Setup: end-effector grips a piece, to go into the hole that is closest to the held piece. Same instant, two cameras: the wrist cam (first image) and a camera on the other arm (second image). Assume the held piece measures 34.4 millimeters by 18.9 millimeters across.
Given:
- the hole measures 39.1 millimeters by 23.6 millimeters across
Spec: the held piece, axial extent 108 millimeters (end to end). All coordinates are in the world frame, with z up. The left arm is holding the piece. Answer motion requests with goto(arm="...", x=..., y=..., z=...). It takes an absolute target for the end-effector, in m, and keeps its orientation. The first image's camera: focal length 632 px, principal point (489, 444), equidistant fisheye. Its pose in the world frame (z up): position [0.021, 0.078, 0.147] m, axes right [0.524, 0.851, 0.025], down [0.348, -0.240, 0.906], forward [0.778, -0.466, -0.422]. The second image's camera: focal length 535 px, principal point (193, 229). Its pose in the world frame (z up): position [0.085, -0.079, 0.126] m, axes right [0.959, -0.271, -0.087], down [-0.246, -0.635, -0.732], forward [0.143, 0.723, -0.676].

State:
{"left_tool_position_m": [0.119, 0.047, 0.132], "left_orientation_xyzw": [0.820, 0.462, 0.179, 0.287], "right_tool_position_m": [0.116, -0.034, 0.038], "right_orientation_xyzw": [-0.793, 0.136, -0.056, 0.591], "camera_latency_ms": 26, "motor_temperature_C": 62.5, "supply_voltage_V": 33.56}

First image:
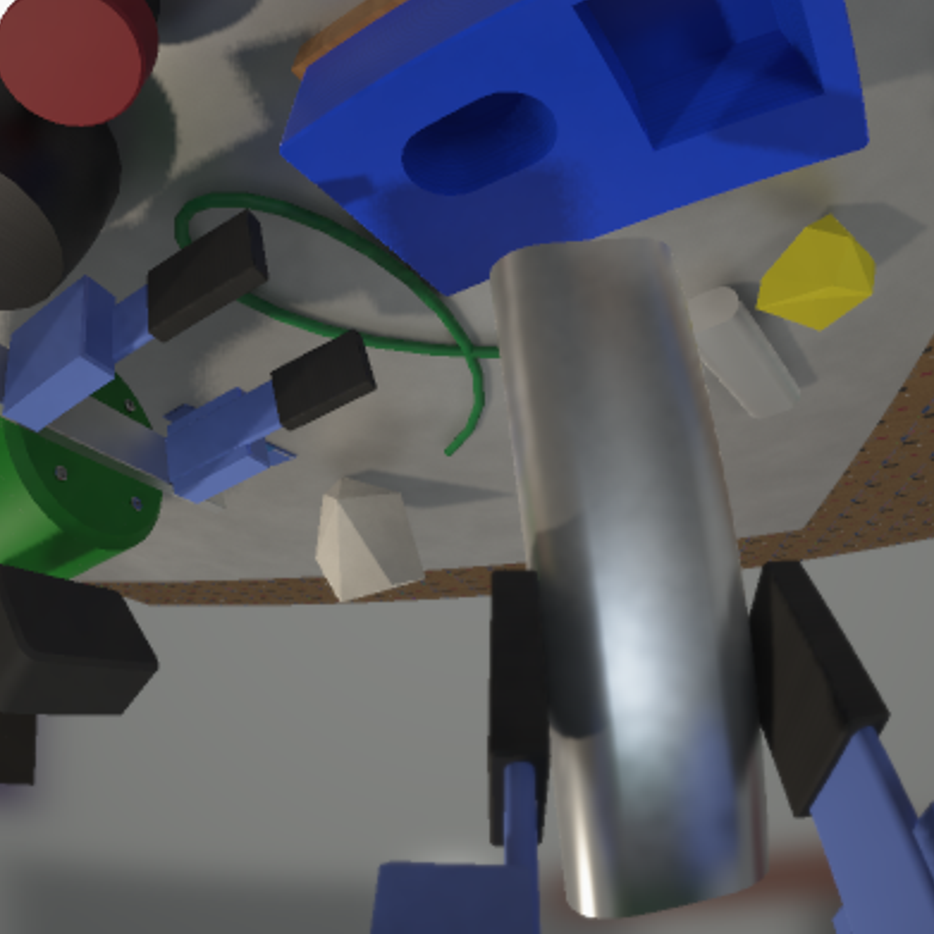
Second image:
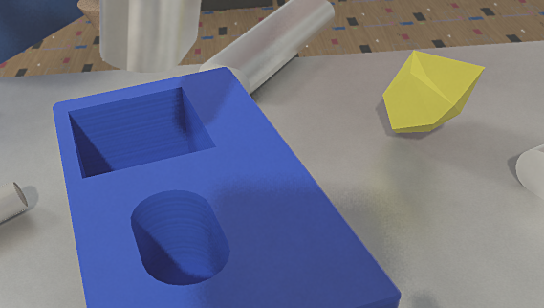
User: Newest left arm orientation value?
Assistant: [0.820, 0.462, 0.179, 0.287]

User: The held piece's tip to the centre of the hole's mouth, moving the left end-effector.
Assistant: goto(arm="left", x=0.116, y=0.027, z=0.086)

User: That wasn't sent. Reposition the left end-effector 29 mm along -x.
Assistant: goto(arm="left", x=0.090, y=0.047, z=0.132)
